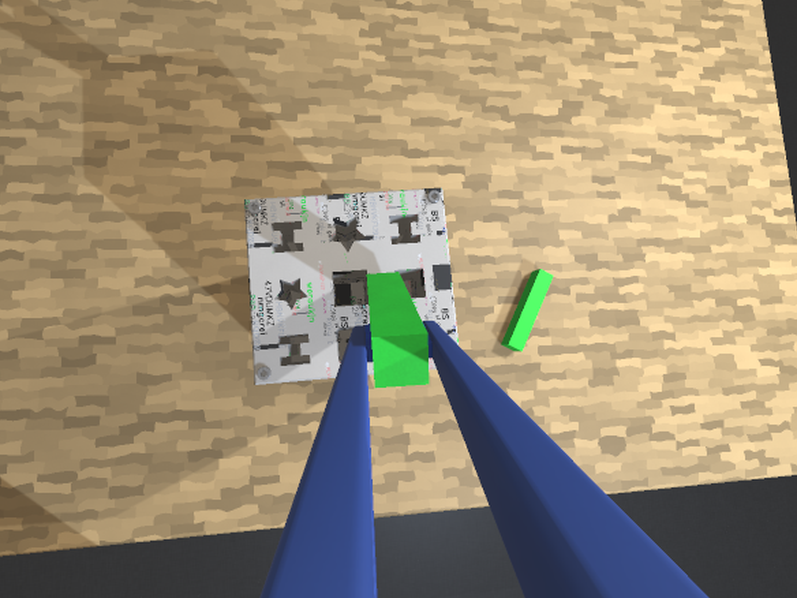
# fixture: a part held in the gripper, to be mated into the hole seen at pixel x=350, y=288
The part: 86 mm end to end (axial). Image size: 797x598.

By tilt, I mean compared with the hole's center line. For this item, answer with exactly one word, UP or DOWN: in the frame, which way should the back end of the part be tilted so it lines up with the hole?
UP

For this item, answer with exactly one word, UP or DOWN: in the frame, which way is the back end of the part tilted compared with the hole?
DOWN

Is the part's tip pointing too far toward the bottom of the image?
No

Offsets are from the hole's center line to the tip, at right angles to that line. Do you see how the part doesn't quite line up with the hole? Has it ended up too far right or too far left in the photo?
It's ended up too far right.

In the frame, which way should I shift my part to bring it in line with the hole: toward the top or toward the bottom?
top

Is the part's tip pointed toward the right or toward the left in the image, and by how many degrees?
Toward the right, 2.0°

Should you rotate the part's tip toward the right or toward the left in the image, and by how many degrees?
Toward the left, 2.0°

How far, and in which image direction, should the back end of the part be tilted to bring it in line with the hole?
2.0° to the right
